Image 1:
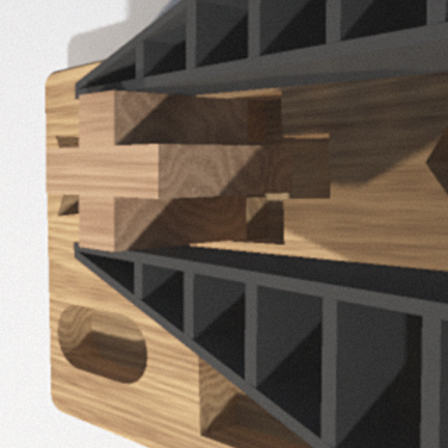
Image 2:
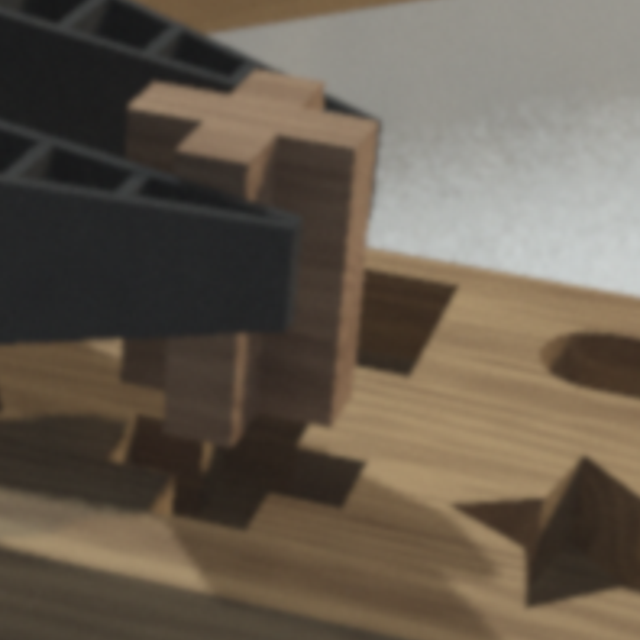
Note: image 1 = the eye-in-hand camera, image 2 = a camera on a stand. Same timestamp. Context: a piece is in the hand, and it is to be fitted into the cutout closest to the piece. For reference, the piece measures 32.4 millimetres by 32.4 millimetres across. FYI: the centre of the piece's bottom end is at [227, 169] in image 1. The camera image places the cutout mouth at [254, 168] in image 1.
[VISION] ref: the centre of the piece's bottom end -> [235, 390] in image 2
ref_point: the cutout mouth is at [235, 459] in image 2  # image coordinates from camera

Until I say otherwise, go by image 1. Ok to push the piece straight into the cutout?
Yes. It's lined up and straight, so guide it straight in.
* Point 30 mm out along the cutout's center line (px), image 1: [171, 169]
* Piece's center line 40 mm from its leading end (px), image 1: [104, 171]
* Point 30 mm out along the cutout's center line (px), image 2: [248, 277]
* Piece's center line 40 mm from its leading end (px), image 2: [251, 130]
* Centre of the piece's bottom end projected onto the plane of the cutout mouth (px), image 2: [231, 458]
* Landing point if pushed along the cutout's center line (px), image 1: [257, 169]

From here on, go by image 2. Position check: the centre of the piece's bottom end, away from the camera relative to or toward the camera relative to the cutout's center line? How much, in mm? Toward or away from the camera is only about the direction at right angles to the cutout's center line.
Away, 0.4 mm
